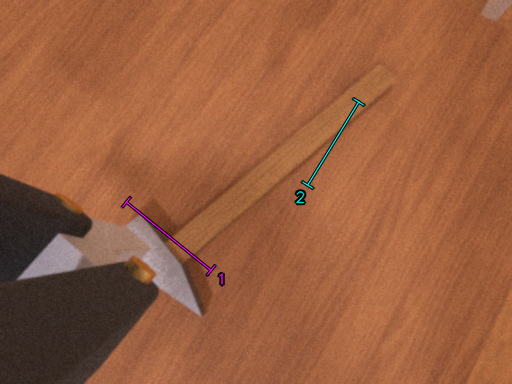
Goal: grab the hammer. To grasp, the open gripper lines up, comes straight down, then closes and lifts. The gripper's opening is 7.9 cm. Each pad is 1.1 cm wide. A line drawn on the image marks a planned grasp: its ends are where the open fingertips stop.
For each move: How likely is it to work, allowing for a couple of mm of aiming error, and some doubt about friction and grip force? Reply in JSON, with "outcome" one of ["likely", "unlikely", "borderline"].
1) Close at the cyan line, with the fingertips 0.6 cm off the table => {"outcome": "unlikely"}
